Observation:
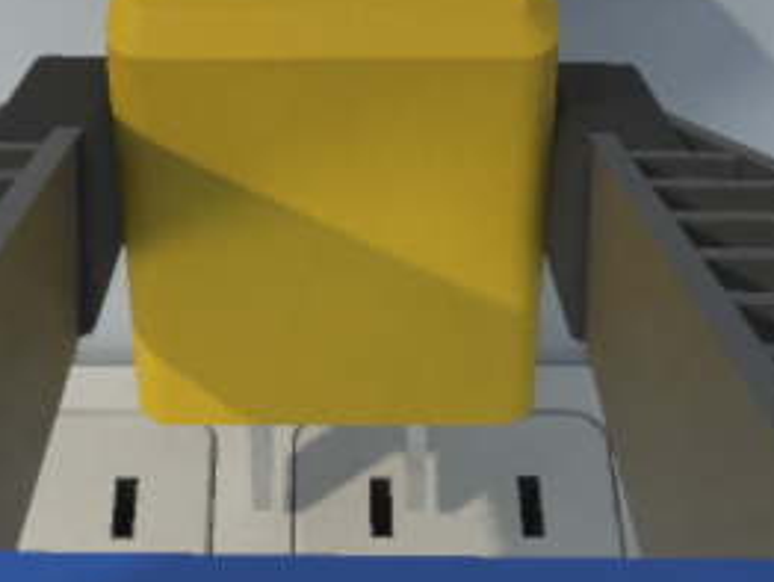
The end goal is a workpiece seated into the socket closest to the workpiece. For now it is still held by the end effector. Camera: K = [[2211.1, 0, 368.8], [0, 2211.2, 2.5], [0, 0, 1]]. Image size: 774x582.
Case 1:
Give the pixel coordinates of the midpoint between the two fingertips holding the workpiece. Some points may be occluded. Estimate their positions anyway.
(335, 144)

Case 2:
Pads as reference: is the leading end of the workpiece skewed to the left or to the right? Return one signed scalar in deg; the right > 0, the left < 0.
1

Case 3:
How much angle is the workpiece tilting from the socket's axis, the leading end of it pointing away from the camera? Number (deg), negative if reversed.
2

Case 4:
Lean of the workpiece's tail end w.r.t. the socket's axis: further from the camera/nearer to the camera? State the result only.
nearer

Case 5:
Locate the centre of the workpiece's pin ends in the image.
(338, 483)

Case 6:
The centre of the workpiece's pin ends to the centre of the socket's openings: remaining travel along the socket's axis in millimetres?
2.6 mm

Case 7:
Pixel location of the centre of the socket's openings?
(456, 506)

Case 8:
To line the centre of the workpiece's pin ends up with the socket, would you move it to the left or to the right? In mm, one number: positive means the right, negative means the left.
9.9

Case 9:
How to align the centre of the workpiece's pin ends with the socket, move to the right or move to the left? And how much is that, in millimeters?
9.9 mm right

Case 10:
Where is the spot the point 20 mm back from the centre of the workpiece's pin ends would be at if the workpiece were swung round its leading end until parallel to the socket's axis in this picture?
(341, 311)

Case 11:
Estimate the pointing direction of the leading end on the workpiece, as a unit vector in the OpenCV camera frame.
[0.00, 0.79, 0.61]

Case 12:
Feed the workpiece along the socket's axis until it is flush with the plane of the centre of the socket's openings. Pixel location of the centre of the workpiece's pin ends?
(338, 504)

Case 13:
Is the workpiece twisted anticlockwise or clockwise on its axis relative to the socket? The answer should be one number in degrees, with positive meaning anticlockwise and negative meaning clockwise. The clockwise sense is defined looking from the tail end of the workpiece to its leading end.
-1

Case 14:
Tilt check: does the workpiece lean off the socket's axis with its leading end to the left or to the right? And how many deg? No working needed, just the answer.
1 degree right

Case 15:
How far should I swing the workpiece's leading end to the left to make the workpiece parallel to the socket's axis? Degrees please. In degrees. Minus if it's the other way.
1
